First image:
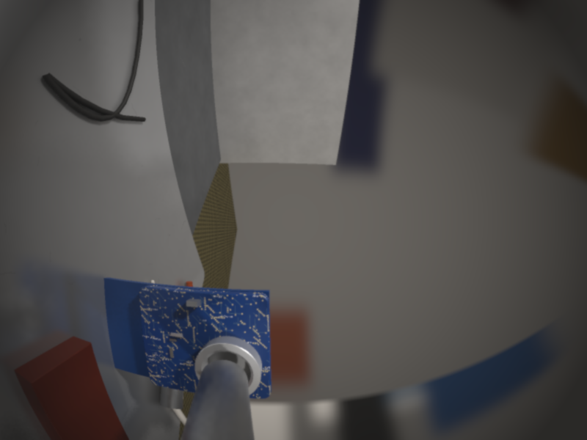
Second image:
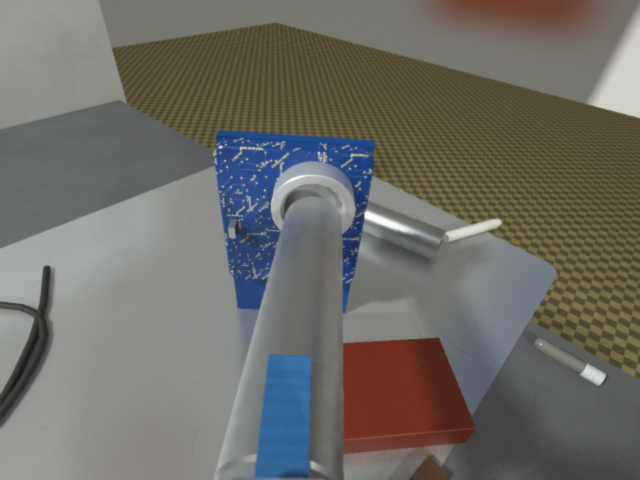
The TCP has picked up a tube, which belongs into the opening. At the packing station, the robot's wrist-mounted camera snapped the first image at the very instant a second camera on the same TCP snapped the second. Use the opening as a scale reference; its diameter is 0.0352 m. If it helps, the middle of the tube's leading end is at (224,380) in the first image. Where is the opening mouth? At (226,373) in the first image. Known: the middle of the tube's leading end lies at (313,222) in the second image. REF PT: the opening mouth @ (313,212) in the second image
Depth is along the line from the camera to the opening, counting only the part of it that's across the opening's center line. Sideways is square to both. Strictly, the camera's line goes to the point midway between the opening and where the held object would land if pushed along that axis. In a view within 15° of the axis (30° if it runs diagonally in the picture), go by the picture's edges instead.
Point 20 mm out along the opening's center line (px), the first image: (221,386)
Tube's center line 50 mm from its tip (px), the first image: (220,421)
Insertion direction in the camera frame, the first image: [-0.07, 0.13, 0.99]
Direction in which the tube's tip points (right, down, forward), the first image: [-0.21, 0.17, 0.96]
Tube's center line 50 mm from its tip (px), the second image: (306,276)
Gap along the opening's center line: 10.3 mm
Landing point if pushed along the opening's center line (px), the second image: (313,212)
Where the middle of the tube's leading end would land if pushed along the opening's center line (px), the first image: (226,373)
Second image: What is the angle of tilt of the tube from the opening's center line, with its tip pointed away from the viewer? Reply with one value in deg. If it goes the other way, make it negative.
9
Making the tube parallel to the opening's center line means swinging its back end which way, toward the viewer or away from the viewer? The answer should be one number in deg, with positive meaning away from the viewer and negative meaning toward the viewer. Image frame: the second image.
9
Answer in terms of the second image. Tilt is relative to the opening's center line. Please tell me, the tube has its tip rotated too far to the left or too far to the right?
Too far to the right.
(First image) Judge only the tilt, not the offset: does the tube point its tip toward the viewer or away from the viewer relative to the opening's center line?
Away
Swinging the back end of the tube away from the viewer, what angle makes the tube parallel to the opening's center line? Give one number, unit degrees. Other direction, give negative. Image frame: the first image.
6
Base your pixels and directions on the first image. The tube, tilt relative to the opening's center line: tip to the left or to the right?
Left
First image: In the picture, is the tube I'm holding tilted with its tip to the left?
Yes
